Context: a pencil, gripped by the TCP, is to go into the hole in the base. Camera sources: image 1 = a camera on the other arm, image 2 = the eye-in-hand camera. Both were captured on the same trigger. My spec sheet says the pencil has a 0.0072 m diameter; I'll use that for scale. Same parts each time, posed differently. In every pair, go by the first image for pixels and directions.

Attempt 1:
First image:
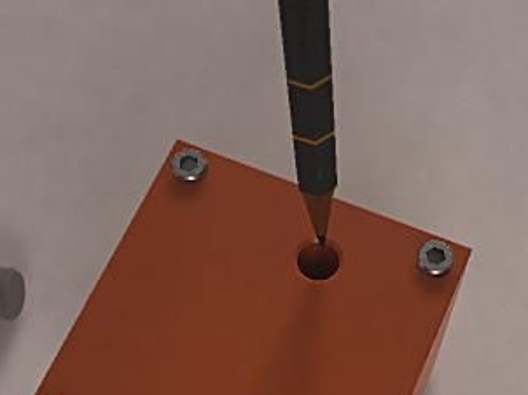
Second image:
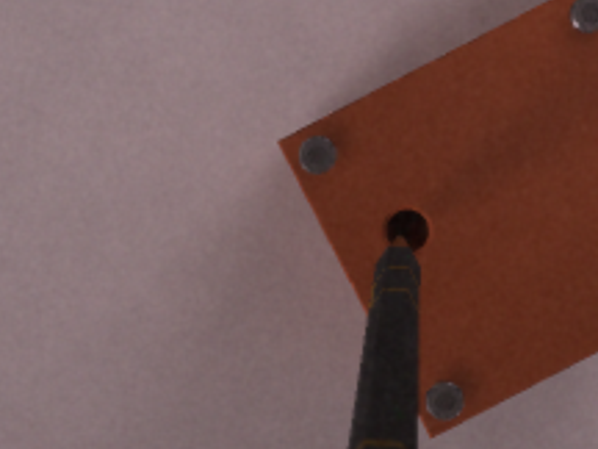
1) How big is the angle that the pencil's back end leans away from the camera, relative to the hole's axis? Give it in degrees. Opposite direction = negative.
8

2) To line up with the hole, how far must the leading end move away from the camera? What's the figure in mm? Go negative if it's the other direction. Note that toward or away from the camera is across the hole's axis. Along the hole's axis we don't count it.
-1.3

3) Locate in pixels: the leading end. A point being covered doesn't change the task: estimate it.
(322, 246)

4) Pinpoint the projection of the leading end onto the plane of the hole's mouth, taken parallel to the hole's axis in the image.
(322, 253)

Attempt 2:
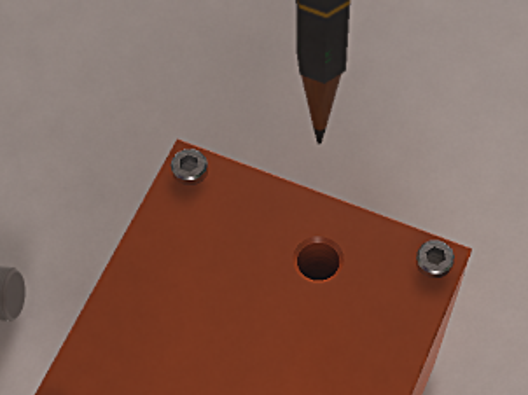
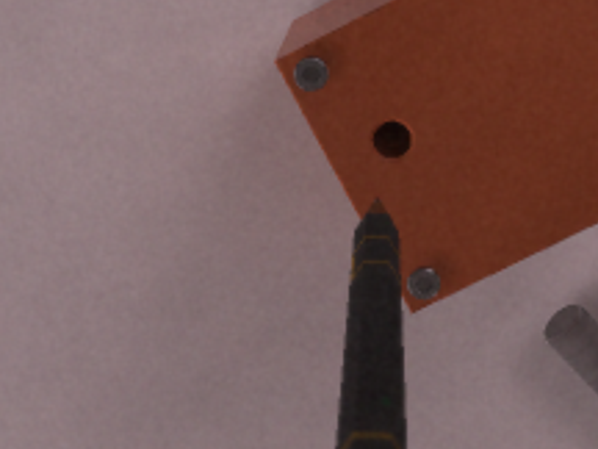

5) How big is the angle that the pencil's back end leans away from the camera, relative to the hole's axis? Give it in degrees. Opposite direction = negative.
1

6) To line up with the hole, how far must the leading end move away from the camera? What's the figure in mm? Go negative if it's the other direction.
-4.9

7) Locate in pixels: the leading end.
(319, 142)

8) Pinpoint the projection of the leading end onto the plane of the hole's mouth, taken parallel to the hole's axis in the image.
(319, 235)
